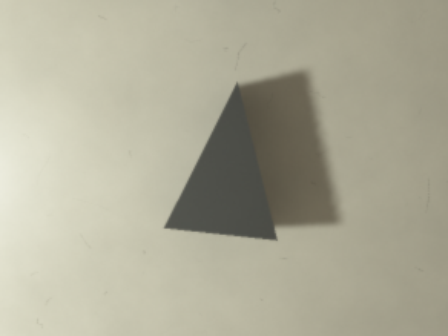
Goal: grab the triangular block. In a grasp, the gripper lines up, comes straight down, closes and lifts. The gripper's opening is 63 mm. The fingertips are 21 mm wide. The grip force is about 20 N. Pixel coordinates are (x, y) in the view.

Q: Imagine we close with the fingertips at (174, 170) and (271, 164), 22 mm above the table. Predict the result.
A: It's held firmly, and lifts cleanly.
